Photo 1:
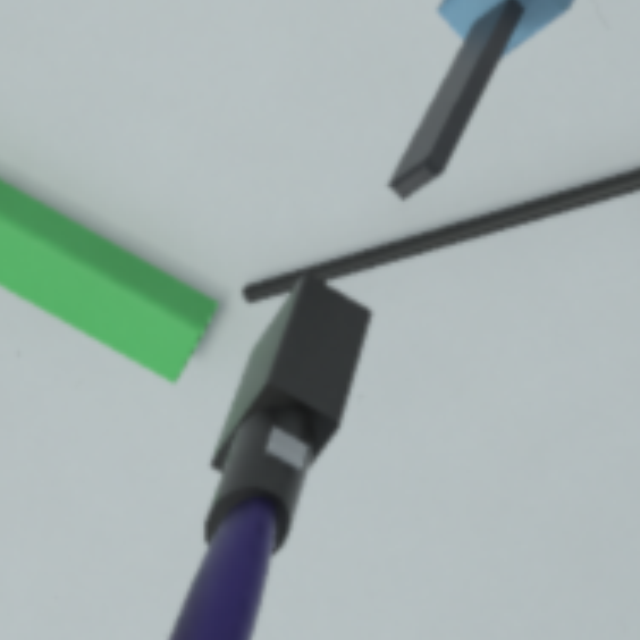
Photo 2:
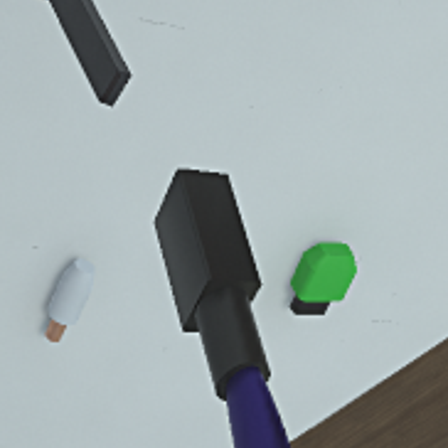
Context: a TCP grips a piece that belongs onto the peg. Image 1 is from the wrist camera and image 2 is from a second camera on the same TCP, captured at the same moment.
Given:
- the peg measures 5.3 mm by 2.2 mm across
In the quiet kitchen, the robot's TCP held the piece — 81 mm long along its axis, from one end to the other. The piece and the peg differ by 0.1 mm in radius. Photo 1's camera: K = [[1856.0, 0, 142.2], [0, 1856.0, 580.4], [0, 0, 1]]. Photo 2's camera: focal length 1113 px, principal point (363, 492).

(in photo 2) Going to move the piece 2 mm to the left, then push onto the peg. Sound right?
No. Swing the piece's rear end 9° to the right and 5° nearer to the camera, pivoting on its leading end. Turn it 16° clockwise, as seen from its rear end. Then make that move, and slide it straight on.
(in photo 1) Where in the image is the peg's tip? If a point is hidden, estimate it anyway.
(413, 182)
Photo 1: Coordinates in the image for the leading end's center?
(311, 331)
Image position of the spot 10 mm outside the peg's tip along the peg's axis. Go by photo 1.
(381, 243)
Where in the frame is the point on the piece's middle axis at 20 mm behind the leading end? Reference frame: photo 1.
(266, 468)
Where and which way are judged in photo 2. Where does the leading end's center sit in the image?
(190, 197)
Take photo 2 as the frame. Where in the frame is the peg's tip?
(116, 91)
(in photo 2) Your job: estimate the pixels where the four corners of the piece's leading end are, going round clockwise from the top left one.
(176, 165), (229, 172), (202, 227), (152, 222)
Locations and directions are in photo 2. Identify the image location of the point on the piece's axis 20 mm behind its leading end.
(227, 329)
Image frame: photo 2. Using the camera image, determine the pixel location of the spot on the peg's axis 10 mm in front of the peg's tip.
(140, 137)
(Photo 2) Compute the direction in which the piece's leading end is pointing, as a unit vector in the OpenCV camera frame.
[-0.28, -0.87, 0.41]
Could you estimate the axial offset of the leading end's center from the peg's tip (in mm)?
23
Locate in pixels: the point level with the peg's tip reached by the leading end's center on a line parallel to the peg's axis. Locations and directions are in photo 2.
(130, 85)
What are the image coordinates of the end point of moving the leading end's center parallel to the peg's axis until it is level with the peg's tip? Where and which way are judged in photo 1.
(391, 180)
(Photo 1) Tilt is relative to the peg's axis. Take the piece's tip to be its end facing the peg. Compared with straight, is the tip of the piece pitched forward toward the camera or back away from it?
The tip is pitched back away from the camera.
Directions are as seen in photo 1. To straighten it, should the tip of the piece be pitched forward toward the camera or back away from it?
The tip should be pitched forward toward the camera.
